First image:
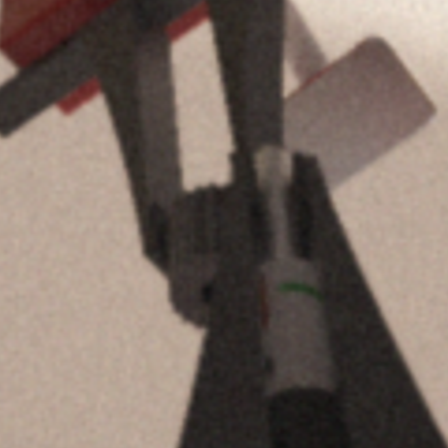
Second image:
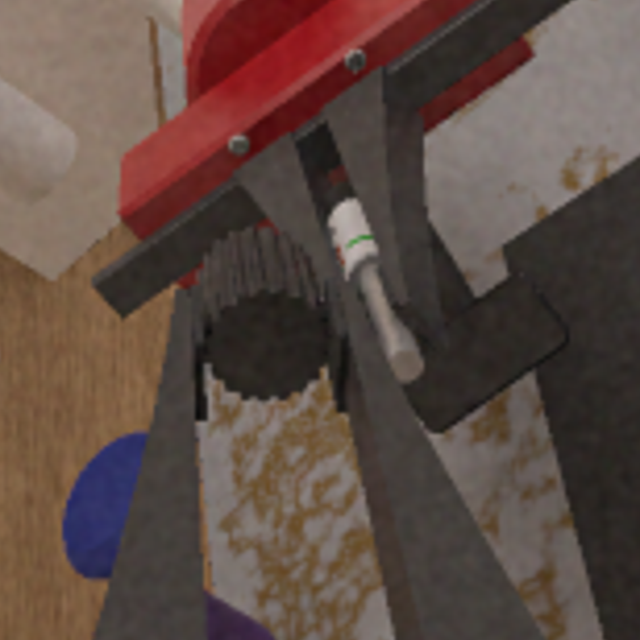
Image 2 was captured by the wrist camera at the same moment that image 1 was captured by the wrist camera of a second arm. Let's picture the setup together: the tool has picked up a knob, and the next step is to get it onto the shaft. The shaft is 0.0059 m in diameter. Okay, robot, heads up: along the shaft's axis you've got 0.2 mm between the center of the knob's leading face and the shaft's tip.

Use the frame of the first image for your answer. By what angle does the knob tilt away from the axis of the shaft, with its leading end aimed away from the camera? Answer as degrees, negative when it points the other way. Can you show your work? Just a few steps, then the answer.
Leading end at (217, 293)
20 mm back along its center line: (215, 228)
If it were straight, that would be at (215, 228)
The difference has a component of 0.5 px closer to the camera
At about 4.28 px/mm, that's 0.5 / 4.28 = 0.1 mm
Its rear end leans asin(0.1 / 20) = 0° that way
Final answer: 0

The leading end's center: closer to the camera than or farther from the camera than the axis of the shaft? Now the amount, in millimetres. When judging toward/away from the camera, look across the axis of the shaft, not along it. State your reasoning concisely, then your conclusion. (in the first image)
Leading end at (217, 293), shaft at (270, 160)
Gap along the axis ≈ 0.2 mm
Pushed straight on, it lands at (217, 294)
Its miss has a component of 129.3 px farther from the camera
Scale that way ≈ 4.77 px/mm
Offset = 129.3 / 4.77 = 27.1 mm
Final answer: 27.1 mm farther

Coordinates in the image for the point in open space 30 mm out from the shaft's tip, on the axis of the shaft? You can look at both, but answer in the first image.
(260, 76)

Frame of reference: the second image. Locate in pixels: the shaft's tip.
(405, 366)

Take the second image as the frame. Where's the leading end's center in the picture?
(255, 279)

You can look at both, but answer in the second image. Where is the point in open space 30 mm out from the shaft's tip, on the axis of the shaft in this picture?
(441, 468)

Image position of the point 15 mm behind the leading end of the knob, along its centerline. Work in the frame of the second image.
(263, 322)

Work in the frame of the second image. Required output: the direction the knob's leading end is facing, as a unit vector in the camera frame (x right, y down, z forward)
[-0.07, -0.38, 0.92]

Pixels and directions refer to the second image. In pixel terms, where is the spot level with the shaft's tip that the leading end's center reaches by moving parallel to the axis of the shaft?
(255, 278)

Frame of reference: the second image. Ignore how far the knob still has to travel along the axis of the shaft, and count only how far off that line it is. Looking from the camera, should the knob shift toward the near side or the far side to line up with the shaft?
Far side
